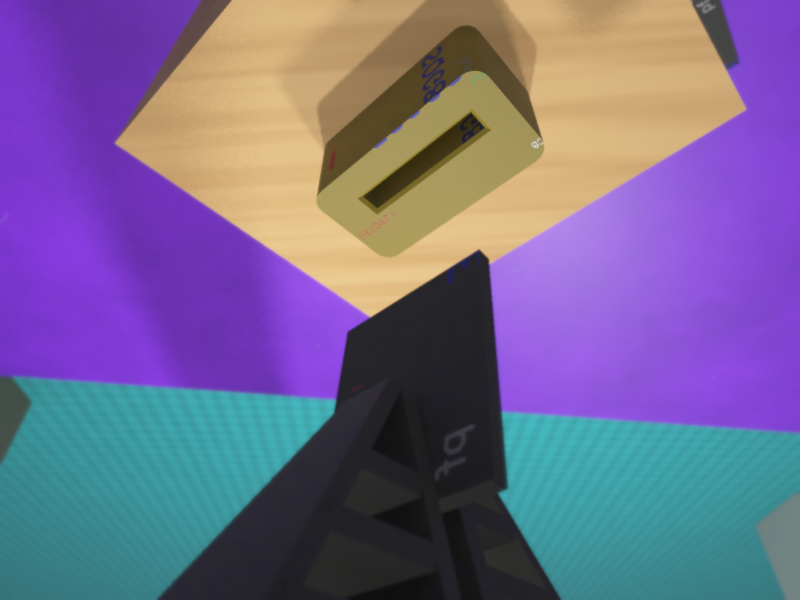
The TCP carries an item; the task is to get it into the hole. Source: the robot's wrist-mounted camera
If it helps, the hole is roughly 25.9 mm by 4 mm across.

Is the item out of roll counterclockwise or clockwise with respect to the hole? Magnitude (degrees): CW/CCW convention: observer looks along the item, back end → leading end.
0°
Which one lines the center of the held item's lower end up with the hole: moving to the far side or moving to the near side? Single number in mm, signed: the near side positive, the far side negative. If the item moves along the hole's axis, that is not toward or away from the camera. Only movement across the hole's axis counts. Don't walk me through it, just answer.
-2.4
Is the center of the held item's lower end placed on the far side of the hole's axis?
no
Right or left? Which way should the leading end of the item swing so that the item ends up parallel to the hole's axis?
left
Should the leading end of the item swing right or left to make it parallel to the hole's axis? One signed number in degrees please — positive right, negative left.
-3
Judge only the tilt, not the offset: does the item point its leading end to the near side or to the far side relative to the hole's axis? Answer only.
far side
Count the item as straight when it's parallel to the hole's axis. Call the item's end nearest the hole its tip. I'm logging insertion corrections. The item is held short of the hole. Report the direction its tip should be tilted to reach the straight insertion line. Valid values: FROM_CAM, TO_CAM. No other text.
TO_CAM
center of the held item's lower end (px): [413, 296]
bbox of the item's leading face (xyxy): [347, 248, 489, 338]
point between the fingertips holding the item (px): [400, 409]
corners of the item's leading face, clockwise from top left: [347, 330], [479, 248], [489, 257], [357, 338]
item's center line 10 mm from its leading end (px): [410, 351]
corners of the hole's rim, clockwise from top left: [362, 198], [471, 114], [485, 129], [377, 210]
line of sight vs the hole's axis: 34°
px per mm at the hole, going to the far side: 4.7
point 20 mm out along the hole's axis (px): [423, 240]
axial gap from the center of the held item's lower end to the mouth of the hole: 34.3 mm
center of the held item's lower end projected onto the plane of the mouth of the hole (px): [410, 154]
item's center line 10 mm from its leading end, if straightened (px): [414, 355]
